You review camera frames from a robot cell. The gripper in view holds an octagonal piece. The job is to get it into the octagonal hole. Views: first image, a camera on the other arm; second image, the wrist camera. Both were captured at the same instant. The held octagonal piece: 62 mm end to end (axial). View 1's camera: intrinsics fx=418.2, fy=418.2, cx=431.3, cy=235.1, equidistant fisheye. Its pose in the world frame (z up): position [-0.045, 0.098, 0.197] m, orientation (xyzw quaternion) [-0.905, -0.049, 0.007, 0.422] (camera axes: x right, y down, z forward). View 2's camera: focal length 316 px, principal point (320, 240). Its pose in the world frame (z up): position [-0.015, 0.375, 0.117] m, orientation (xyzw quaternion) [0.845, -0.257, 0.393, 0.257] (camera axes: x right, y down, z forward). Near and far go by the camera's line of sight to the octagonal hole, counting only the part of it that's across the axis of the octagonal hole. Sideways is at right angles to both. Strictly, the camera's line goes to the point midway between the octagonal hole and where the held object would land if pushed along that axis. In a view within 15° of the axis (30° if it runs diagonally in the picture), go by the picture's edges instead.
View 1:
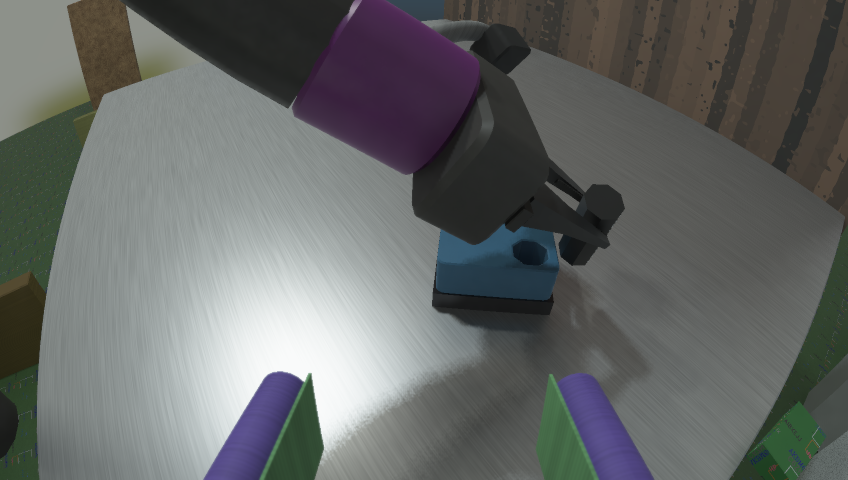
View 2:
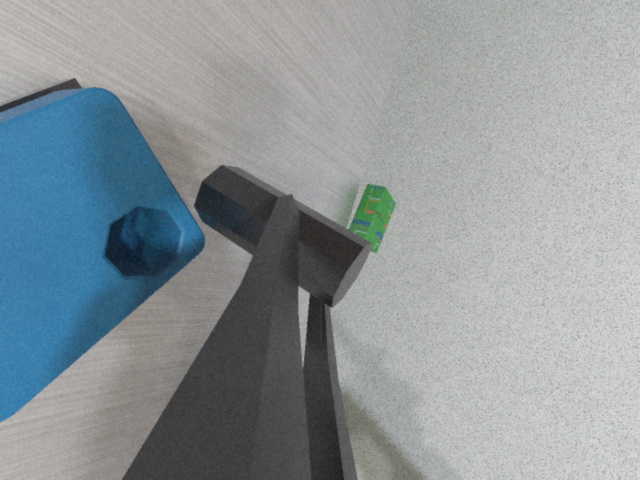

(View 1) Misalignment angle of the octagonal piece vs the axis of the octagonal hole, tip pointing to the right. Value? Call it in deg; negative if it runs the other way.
-6
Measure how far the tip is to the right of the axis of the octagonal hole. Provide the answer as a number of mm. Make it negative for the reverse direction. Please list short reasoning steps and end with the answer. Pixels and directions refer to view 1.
Tip at (575, 249), octagonal hole at (530, 251)
Gap along the axis ≈ 4.8 mm
Pushed straight in, it lands at (573, 254)
Its miss has a component of 42.3 px to the right
Scale that way ≈ 1.4 px/mm
Offset = 42.3 / 1.4 = 30.2 mm
Answer: 30.2
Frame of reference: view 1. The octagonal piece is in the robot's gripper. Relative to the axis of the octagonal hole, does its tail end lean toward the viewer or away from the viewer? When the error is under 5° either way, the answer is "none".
toward
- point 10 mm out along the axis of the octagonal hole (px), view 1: (533, 241)
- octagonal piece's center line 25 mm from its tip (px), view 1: (586, 232)
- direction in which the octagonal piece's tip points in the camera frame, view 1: [0.02, 0.48, 0.88]
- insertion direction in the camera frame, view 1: [-0.03, 0.76, 0.64]
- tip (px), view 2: (220, 194)
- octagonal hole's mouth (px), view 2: (147, 243)
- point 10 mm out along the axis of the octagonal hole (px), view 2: (162, 250)
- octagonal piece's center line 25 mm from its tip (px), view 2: (268, 223)
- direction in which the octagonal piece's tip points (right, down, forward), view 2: [-0.82, -0.49, 0.29]
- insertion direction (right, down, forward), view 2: [-0.80, -0.23, 0.56]
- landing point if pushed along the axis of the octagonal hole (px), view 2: (213, 192)
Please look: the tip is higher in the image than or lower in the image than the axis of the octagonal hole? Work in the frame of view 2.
higher
